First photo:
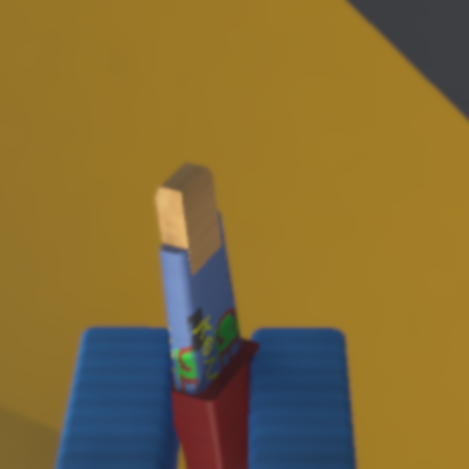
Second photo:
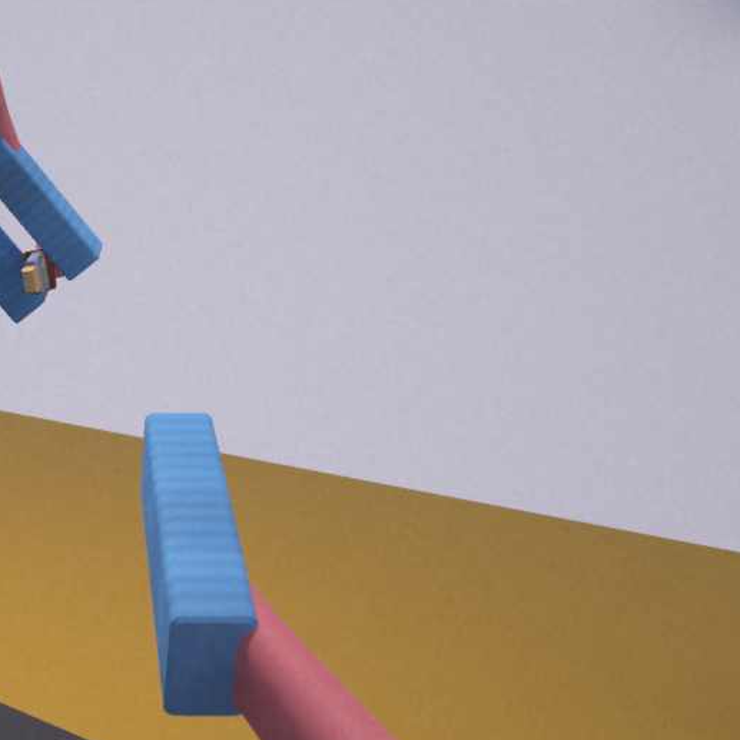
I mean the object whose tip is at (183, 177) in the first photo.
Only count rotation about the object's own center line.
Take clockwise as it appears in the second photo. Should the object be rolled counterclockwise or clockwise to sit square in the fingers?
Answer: Counterclockwise

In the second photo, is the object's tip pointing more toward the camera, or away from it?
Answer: Toward

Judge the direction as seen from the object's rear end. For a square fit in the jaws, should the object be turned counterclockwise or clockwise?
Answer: Clockwise

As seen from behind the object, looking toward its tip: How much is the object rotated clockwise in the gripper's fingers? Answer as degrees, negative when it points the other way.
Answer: -29

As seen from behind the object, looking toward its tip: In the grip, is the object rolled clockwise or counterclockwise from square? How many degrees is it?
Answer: Counterclockwise, 29°
